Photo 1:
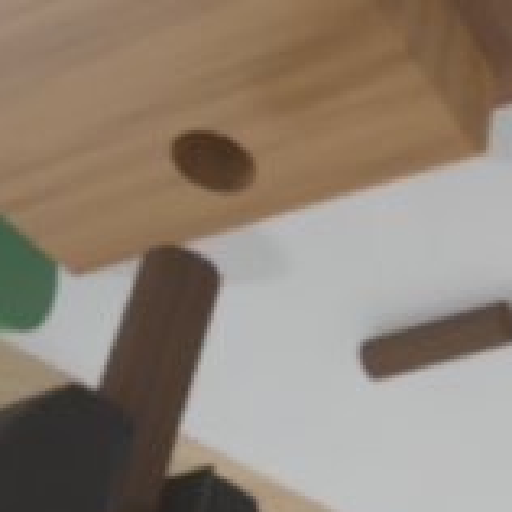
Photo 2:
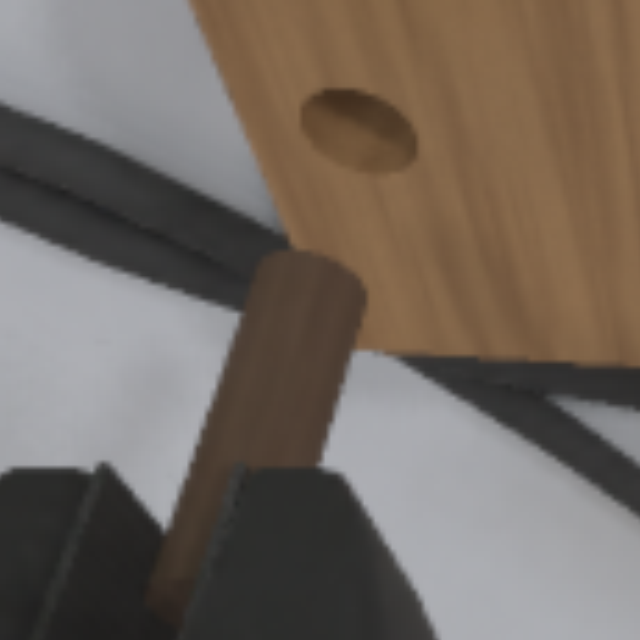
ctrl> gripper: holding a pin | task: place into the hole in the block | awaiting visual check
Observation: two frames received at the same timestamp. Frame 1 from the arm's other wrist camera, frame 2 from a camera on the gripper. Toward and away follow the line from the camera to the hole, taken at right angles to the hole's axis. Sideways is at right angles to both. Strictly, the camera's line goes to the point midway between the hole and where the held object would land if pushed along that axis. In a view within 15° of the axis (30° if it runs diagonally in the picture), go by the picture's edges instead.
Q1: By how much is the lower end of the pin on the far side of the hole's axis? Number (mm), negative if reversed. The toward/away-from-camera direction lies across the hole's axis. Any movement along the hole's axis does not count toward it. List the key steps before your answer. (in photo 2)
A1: Photo 2: tip at [313, 286], hole at [359, 132]
Photo 1: tip at [182, 271], hole at [213, 162]
Let g be the gap along the axis, d the offset away from photo 2's camera, and s the offset to the right in photo 2
s ≈ 0.2 mm
In photo 2 it looks 13.1 mm out along the axis: 0.73 g + 0.69 d = 13.1
In photo 1 it looks 12.6 mm out along the axis: 0.72 g - 0.29 d - 0.62 s = 12.6
Solving: g = 17.8 mm, d = 0.2 mm
Answer: 0.2

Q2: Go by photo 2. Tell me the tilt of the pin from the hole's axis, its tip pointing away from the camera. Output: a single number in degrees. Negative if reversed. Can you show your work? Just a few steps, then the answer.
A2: If it were straight, the pin would be seen about 52° from end-on
It's seen about 52° from end-on
Its tail end leans 52 - 52 = 0°
Answer: 0

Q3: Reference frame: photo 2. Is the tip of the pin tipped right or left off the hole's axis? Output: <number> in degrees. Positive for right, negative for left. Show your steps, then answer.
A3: Tip at [313, 286]
10 mm back along its center line: [282, 381]
If it were straight, that would be at [282, 381]
The difference has a component of 0.0 px left
At about 14.05 px/mm, that's 0.0 / 14.05 = 0.0 mm
Its tail end leans asin(0.0 / 10) = 0° that way
Answer: 0
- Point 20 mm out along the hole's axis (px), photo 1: [174, 288]
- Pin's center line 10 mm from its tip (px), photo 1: [160, 341]
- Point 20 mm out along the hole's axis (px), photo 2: [304, 304]
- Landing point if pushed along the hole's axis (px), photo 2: [360, 136]
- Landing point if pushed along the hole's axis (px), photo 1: [216, 162]
